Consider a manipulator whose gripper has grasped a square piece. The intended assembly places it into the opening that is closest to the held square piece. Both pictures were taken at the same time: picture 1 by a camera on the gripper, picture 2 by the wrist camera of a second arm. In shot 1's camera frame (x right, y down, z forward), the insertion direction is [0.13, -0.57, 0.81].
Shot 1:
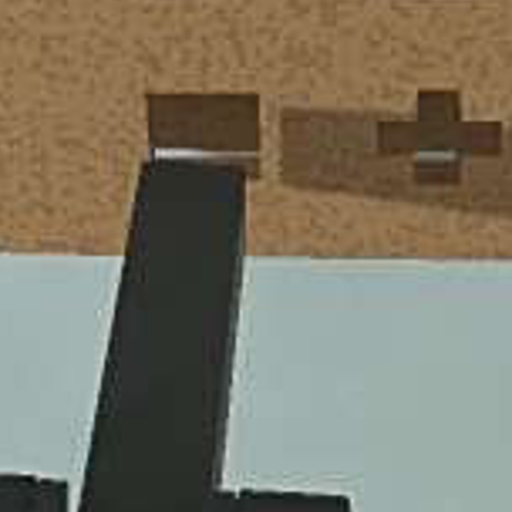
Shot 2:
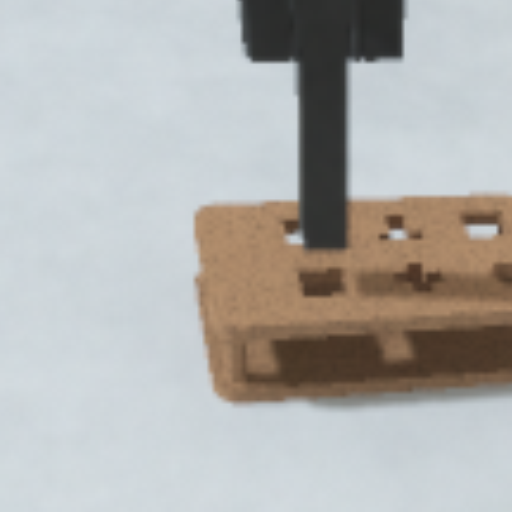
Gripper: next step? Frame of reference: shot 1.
Tilt the square piece's tail end 2° right, pivoting on its tip. Move the square piece 1.0 mm farther from the camera. Then push it straight in.
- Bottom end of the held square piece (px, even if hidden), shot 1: (195, 199)
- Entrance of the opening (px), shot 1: (204, 137)
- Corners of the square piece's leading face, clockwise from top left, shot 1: (148, 161), (241, 166), (241, 237), (150, 231)
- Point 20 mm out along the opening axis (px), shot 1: (193, 264)
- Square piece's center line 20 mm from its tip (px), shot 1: (175, 340)
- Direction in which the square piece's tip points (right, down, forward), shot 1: [0.16, -0.57, 0.81]
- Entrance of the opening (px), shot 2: (323, 282)
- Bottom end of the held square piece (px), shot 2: (323, 240)
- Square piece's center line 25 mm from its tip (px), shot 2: (323, 149)
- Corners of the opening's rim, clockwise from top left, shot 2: (296, 270), (343, 268), (351, 294), (303, 297)
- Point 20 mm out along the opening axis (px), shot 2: (326, 212)
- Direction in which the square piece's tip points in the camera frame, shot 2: [-0.08, 0.77, 0.63]
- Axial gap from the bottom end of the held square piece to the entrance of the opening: 11.5 mm
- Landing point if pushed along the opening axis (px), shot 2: (321, 280)
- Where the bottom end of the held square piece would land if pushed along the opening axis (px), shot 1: (201, 129)

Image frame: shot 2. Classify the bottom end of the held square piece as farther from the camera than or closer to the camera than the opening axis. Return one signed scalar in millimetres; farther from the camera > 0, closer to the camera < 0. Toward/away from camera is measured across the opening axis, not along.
+1.0

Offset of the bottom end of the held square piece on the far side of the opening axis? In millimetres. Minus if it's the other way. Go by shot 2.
+1.0
